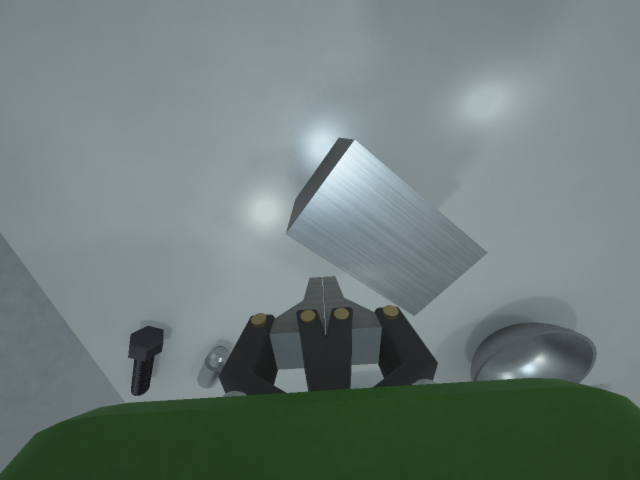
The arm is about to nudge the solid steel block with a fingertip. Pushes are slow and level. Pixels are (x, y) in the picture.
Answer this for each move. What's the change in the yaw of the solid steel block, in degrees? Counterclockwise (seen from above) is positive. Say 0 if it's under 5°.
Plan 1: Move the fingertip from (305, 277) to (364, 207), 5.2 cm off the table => -38
